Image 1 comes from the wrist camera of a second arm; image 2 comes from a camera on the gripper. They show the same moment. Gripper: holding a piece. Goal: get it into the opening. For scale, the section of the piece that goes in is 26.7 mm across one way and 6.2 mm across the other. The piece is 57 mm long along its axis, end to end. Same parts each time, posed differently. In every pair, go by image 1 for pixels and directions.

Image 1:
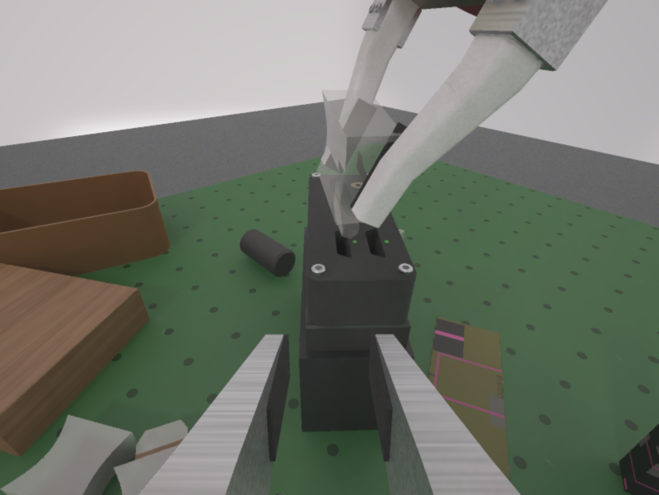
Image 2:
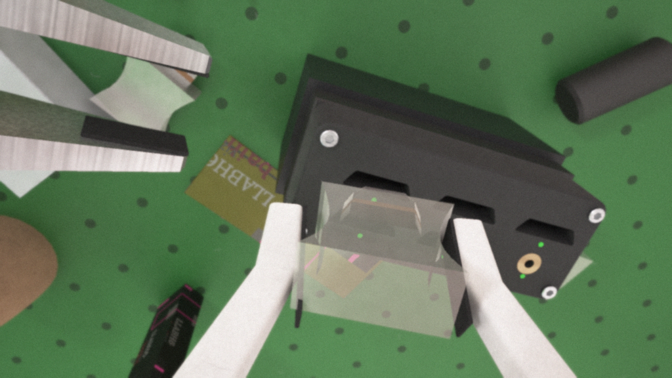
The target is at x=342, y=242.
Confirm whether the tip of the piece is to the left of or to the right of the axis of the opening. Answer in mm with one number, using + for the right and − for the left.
-0.3
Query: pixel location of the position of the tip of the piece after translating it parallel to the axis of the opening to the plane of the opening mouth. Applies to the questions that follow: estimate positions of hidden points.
x=341, y=242

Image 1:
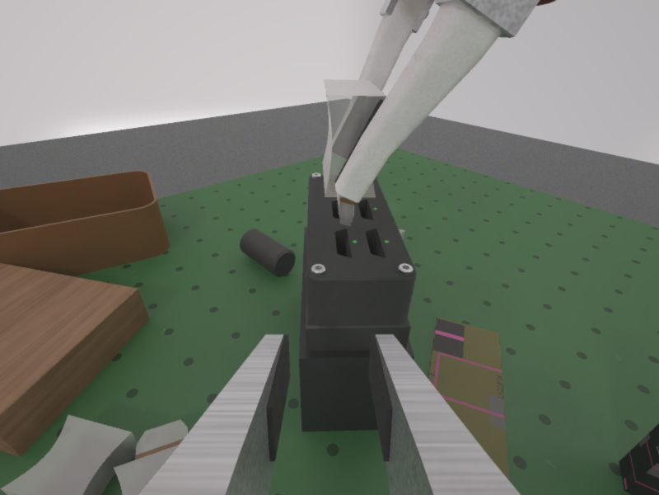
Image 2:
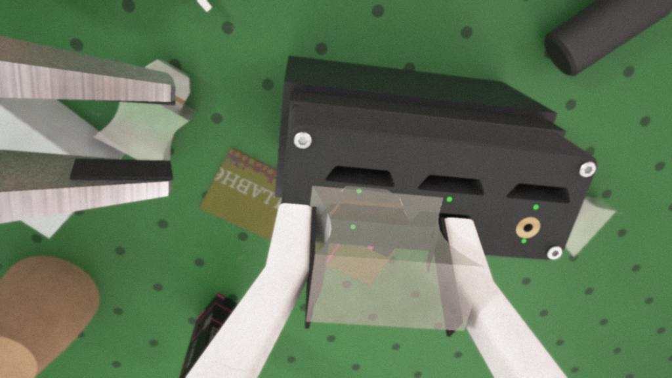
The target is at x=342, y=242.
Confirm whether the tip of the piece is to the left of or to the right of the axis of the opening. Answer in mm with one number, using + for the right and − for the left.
0.0
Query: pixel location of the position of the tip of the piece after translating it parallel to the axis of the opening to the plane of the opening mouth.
x=342, y=242

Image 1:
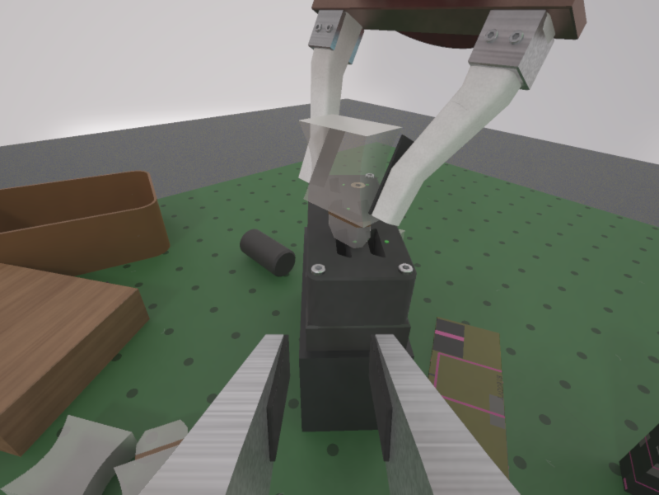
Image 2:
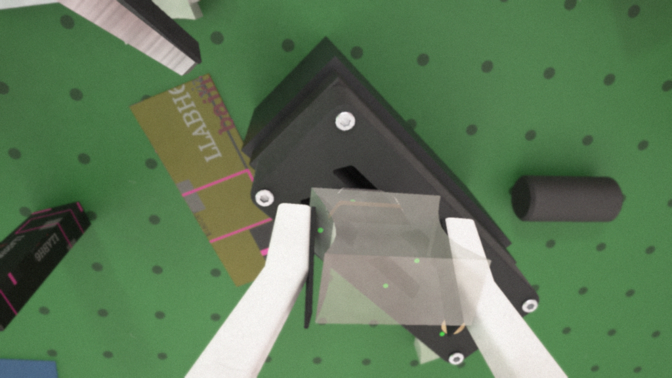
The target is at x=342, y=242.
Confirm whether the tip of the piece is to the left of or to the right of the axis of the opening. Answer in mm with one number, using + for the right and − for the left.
+1.9
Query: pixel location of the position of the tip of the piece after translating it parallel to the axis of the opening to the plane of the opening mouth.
x=346, y=242

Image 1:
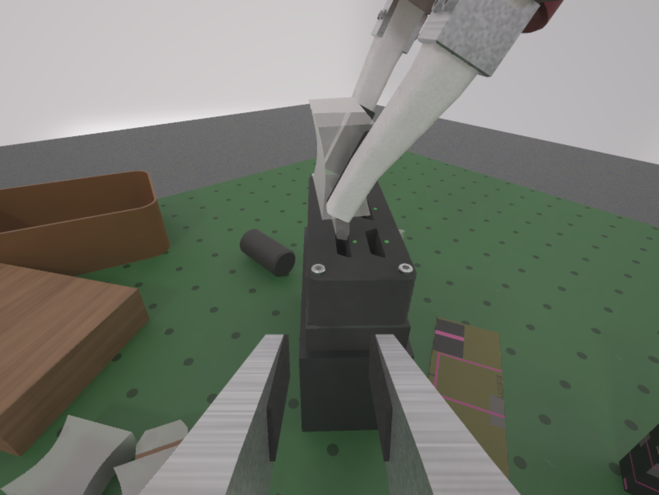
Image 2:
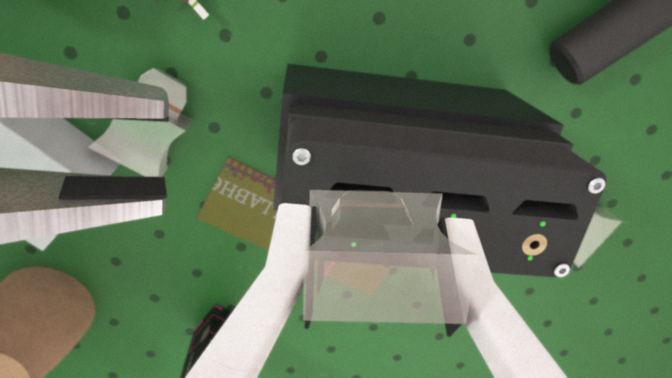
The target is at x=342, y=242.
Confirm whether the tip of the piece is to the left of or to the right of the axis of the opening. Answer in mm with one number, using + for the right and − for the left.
-2.0
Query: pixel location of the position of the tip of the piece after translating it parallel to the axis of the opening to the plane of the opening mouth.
x=338, y=240

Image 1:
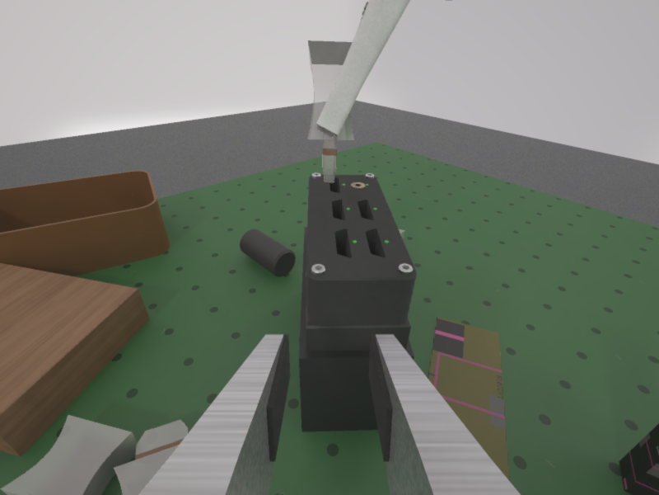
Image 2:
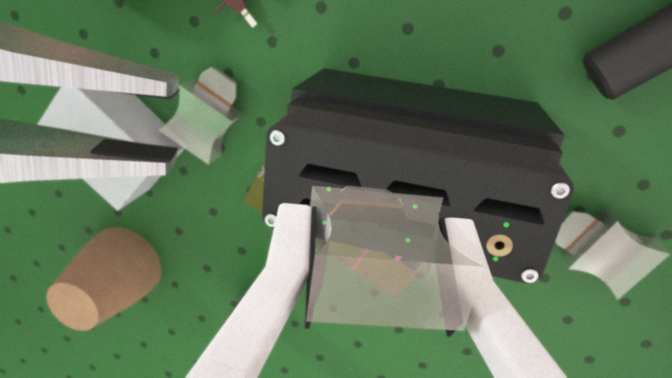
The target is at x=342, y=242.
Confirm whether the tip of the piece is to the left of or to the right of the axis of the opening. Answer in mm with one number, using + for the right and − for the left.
-8.3
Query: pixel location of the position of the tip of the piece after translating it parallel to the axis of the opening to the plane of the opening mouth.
x=327, y=224

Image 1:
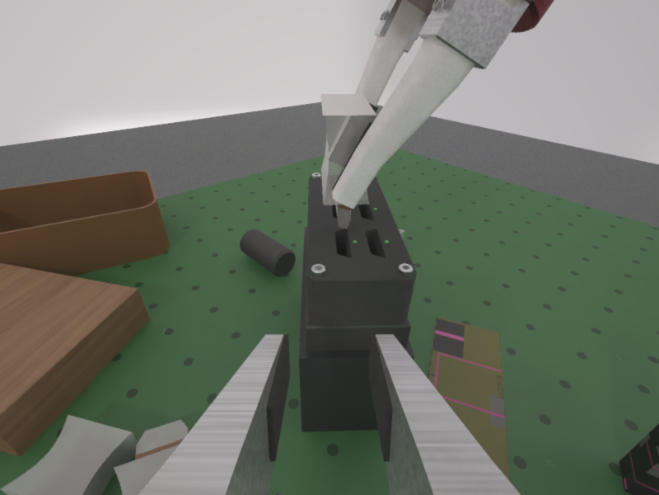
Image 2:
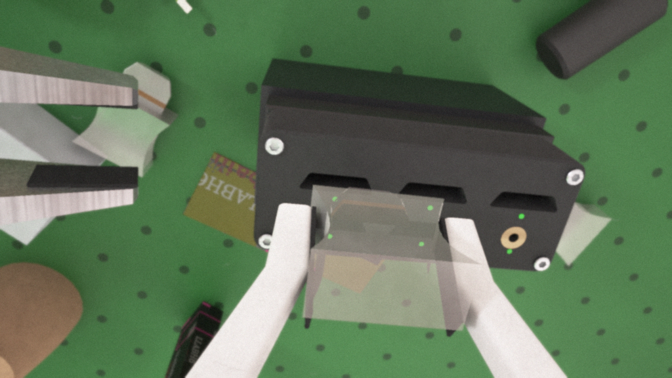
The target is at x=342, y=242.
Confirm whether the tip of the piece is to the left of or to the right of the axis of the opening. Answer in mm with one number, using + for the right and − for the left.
-1.0
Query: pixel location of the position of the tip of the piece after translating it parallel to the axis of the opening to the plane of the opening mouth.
x=341, y=231
